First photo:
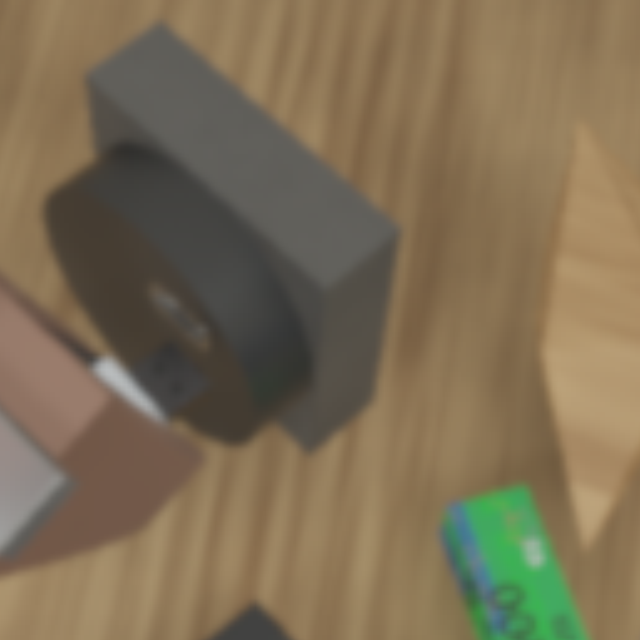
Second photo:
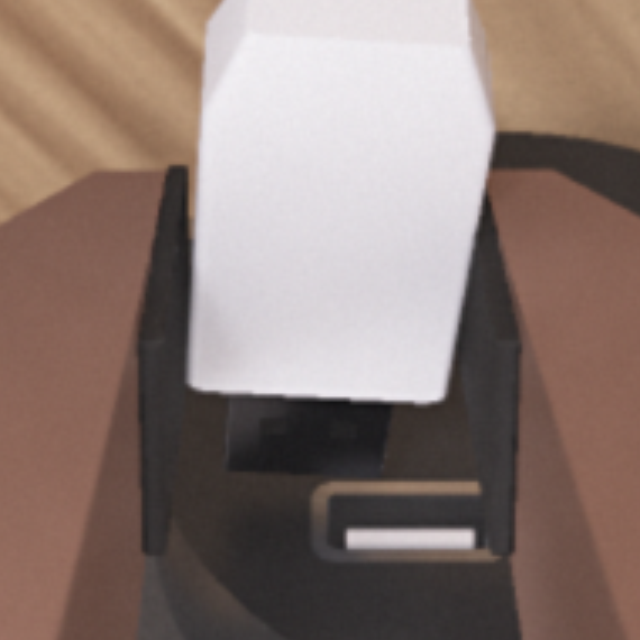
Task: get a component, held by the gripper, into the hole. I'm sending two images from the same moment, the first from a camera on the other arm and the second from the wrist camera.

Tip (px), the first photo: x=192, y=367
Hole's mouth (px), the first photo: x=179, y=316
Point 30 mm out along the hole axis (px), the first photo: x=56, y=414
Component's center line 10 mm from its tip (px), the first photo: x=149, y=397
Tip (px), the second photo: x=302, y=453
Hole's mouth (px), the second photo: x=410, y=521
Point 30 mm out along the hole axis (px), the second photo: x=424, y=245
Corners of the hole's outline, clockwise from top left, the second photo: x=326, y=494, x=491, y=494, x=495, y=548, x=327, y=549
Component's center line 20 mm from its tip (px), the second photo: x=324, y=270
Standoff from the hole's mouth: 4.5 mm
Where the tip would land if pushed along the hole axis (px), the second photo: x=302, y=490
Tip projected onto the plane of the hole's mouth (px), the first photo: x=210, y=353

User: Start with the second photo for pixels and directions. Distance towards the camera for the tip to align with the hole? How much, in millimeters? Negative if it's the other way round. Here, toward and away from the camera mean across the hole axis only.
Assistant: 2.7

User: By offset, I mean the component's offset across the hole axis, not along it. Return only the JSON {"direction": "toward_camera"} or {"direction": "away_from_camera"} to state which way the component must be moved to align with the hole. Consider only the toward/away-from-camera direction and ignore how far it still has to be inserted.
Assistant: {"direction": "toward_camera"}

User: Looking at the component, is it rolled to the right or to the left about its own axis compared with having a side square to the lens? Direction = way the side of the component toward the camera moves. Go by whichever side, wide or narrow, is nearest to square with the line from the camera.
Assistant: Right

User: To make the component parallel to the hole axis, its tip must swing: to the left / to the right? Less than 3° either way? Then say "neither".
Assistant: Right

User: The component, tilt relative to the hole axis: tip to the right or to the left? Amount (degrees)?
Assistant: 5° left

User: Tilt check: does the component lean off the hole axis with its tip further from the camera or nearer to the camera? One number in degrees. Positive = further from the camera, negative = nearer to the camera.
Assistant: 0

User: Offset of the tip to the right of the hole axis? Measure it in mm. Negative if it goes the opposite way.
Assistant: -8.3

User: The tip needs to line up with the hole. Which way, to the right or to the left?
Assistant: Right
